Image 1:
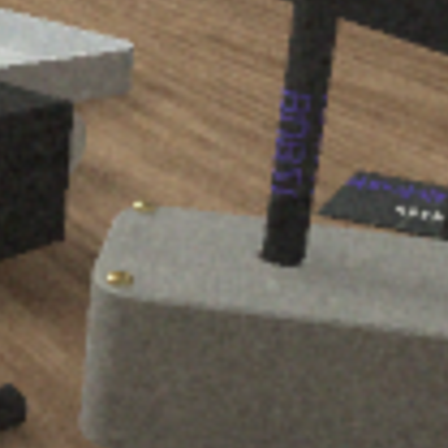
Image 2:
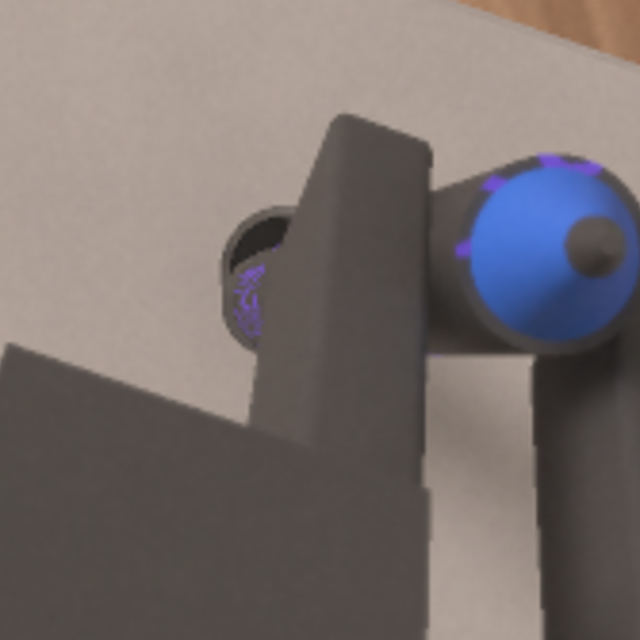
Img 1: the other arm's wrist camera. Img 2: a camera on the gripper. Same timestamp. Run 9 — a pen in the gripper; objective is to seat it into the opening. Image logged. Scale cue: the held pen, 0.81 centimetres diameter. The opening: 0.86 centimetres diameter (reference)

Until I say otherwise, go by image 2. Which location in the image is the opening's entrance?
[285, 270]
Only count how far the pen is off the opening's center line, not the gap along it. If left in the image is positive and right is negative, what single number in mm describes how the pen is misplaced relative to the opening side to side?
+1.0 mm
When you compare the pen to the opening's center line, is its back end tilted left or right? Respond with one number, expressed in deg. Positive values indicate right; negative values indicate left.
0
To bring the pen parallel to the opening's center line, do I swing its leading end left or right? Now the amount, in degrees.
0°
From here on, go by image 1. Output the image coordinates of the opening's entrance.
[283, 257]
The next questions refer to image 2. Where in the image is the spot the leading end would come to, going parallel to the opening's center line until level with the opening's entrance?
[272, 303]
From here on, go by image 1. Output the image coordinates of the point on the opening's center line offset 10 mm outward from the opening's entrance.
[290, 206]
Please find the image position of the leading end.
[282, 260]
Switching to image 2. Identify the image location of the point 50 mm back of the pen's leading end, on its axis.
[348, 290]
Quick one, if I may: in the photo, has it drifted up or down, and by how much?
Down, 2.5 mm
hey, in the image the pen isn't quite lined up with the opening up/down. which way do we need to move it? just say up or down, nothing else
up
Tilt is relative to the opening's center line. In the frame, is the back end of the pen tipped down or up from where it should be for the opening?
up
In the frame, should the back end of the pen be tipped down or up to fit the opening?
down
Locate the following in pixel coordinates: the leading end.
[272, 303]
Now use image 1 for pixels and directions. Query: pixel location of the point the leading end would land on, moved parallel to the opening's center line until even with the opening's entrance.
[282, 262]
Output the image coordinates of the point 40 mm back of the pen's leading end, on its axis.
[312, 42]
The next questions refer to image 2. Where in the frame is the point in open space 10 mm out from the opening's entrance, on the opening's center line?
[297, 273]
